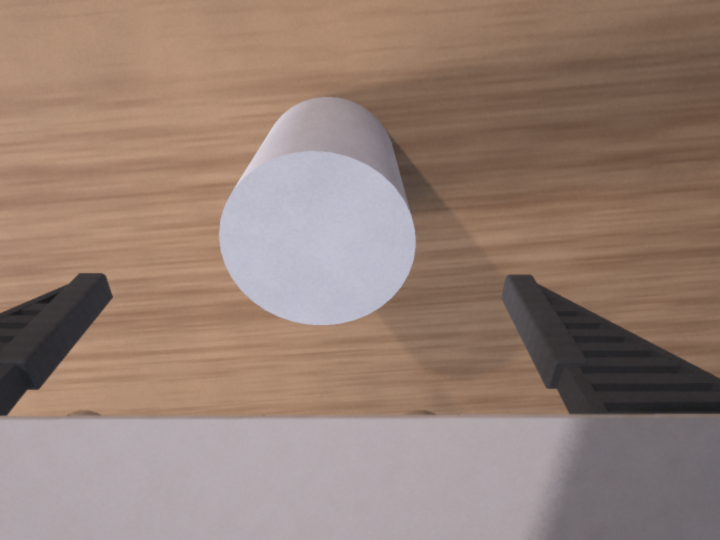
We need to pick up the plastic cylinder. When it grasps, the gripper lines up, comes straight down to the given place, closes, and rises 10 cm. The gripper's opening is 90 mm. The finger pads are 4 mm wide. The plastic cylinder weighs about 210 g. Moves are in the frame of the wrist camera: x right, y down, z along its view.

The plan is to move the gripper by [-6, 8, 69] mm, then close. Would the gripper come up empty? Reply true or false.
true

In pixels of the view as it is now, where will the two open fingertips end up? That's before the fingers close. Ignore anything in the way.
[195, 300] and [431, 300]

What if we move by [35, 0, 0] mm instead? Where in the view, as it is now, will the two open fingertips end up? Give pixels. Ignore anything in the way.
[264, 285] and [653, 286]

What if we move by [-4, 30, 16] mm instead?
[128, 396] and [466, 395]

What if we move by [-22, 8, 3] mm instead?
[26, 317] and [407, 317]

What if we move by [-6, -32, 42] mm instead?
[163, 182] and [442, 184]
